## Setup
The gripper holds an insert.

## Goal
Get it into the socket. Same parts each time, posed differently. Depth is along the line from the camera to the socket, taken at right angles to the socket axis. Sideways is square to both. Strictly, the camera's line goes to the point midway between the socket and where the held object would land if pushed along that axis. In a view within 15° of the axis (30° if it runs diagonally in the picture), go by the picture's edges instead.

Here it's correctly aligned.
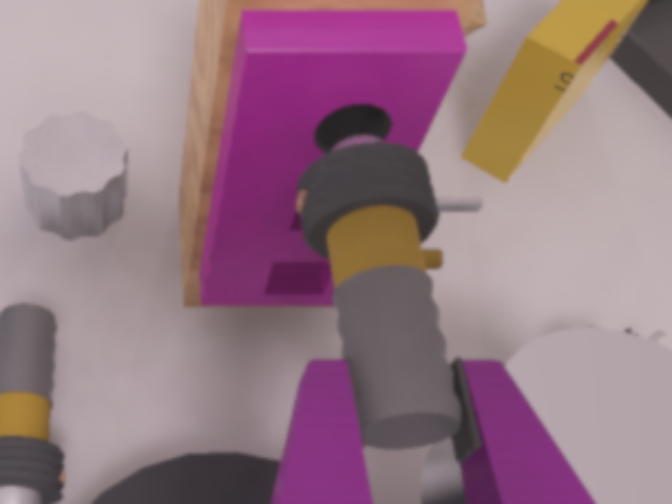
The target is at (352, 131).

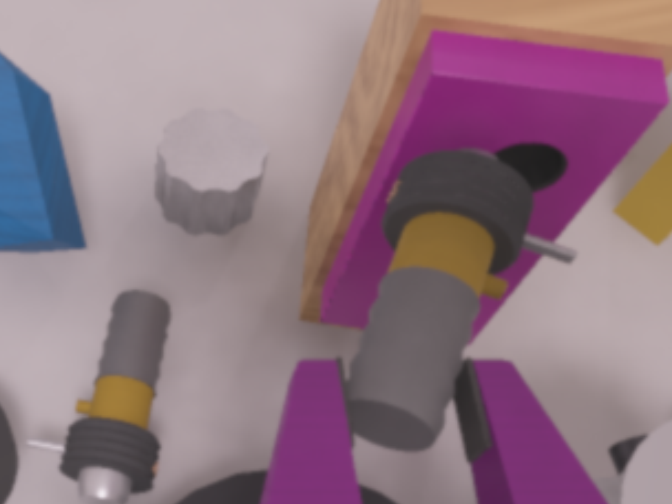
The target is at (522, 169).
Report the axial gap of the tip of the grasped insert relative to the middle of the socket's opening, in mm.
1.7 mm

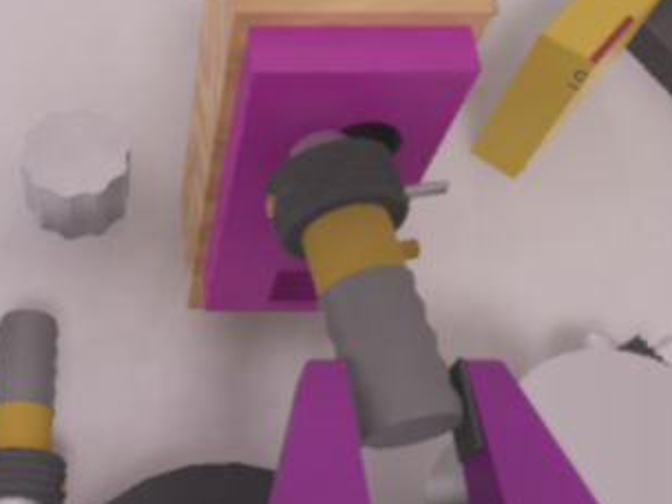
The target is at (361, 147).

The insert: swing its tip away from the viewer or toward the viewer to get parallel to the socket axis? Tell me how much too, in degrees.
away, 3 deg

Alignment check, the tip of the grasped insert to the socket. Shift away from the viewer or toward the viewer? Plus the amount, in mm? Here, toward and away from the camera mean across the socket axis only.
away, 3.3 mm

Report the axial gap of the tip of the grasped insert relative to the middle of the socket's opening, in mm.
1.0 mm
